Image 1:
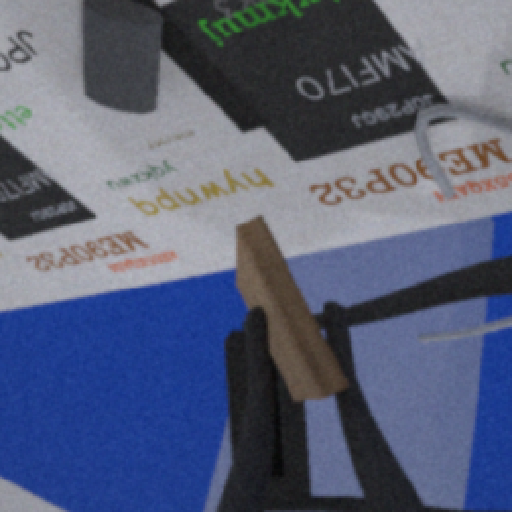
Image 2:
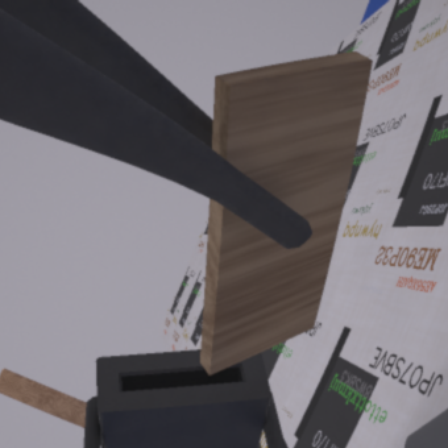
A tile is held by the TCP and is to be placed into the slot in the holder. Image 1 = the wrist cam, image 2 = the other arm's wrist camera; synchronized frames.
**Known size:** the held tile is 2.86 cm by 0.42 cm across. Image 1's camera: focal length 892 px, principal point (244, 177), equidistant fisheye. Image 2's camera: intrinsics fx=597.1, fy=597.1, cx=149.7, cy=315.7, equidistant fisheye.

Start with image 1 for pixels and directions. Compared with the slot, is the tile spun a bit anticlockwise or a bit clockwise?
anticlockwise

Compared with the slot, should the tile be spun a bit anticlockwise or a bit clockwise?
clockwise

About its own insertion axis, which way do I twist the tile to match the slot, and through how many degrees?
Clockwise, through 23 degrees.

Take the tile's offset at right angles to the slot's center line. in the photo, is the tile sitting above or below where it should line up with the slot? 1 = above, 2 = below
1

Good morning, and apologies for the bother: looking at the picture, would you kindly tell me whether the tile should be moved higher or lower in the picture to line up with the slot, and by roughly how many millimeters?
Lower, by 17.2 mm

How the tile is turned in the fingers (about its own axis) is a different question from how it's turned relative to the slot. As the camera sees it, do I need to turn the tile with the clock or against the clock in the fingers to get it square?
with
